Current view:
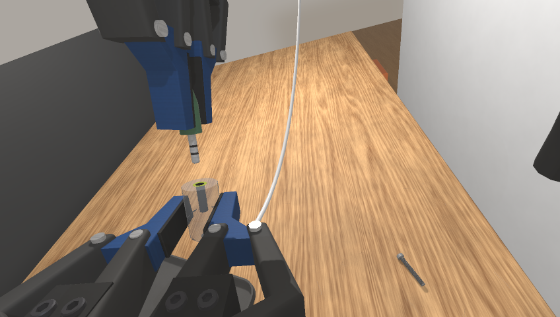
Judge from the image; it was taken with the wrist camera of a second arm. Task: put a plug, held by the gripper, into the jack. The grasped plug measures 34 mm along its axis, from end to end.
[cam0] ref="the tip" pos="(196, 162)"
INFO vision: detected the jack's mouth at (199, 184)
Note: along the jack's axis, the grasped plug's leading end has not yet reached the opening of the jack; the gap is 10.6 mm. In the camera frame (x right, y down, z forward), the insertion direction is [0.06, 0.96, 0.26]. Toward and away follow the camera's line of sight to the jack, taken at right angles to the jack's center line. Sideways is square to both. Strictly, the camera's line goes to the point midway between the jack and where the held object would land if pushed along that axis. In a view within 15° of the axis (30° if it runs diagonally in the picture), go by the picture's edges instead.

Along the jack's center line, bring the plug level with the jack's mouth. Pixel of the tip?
(199, 184)

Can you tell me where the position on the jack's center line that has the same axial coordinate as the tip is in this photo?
(196, 162)

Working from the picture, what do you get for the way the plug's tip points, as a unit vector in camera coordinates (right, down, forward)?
[0.06, 0.96, 0.26]

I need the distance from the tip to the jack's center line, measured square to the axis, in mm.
0.2
